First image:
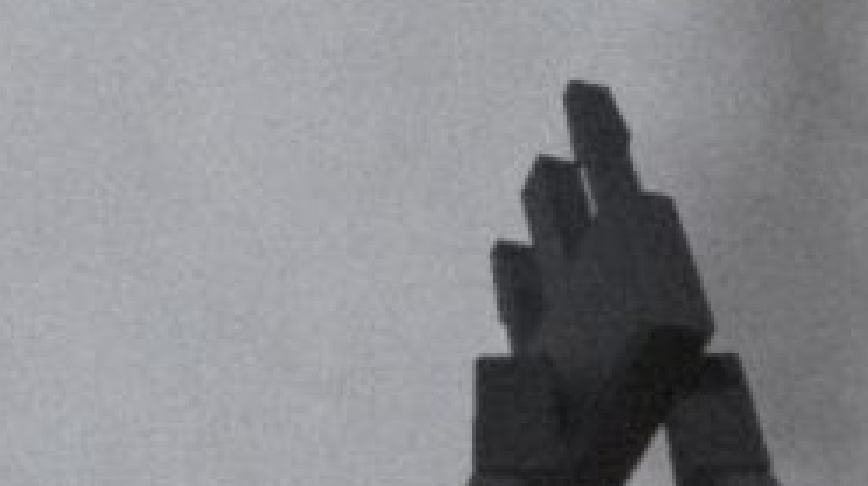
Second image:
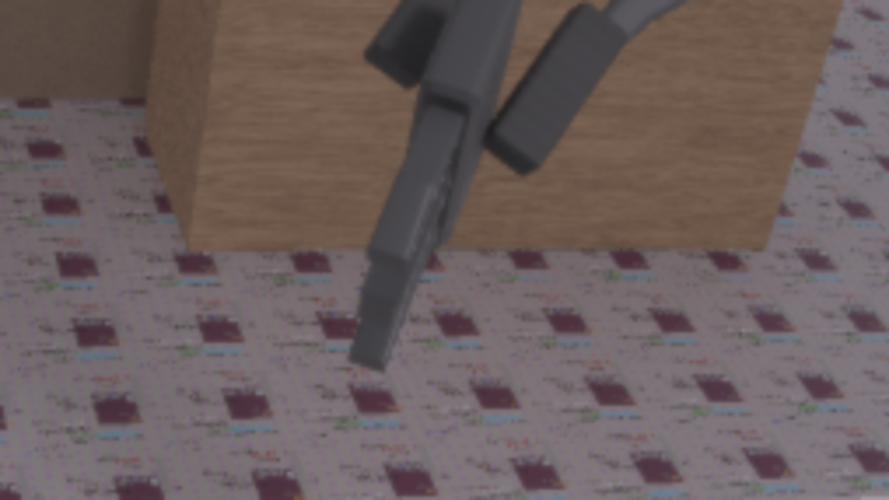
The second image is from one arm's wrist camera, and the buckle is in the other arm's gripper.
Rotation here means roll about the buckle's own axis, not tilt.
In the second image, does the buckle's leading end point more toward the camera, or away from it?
toward
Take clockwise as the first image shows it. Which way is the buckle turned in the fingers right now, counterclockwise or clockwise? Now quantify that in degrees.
20° clockwise
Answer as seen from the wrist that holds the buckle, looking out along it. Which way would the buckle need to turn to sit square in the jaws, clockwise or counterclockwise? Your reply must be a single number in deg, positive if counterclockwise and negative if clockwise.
+20
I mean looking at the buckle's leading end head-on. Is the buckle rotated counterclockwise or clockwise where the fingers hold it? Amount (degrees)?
20° counterclockwise
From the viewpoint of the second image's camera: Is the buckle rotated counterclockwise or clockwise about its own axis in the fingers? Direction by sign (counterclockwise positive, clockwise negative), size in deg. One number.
+20
